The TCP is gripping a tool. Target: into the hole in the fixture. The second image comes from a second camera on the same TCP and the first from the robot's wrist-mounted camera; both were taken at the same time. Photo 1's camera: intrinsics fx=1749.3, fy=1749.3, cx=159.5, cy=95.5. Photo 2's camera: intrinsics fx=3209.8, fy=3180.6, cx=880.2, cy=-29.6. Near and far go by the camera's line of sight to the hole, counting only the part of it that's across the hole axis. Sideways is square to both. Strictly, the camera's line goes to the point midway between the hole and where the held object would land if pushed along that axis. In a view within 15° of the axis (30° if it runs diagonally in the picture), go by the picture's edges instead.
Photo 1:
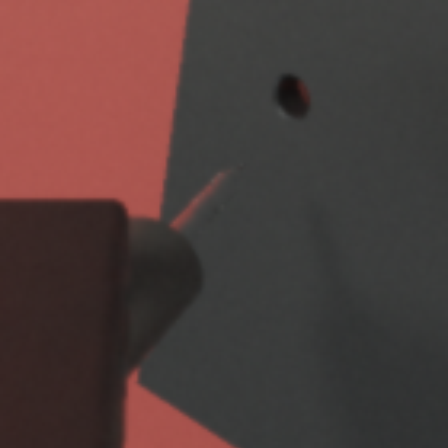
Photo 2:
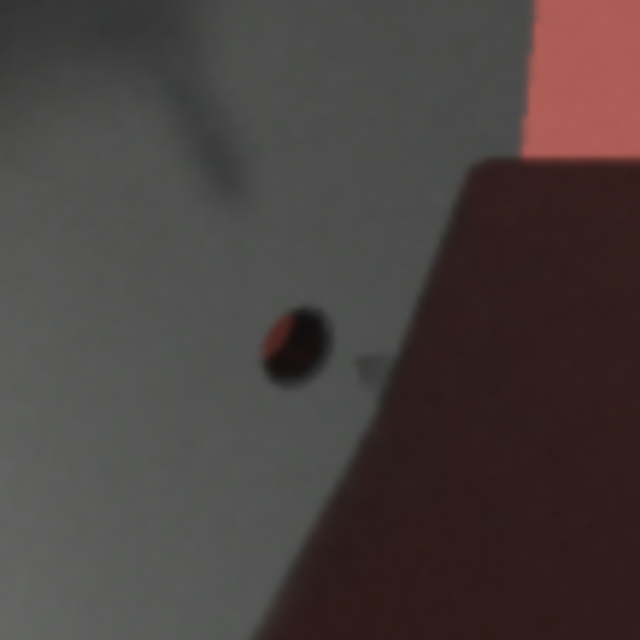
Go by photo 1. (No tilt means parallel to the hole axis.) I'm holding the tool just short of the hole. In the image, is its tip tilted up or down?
Up
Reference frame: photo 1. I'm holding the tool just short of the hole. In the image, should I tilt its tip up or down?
Down
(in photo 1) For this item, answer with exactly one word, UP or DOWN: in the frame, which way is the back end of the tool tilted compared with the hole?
DOWN
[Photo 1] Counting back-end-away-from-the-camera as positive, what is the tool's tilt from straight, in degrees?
-7 degrees
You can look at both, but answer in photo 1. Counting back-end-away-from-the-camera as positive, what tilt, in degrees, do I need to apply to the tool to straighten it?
7 degrees
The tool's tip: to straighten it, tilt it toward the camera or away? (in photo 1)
Toward, by 7°.
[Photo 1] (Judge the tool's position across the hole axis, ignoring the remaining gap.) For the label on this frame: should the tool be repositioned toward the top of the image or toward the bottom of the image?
Top
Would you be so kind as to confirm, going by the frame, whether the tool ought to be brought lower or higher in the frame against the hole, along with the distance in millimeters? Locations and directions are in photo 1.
Higher, 3.9 mm
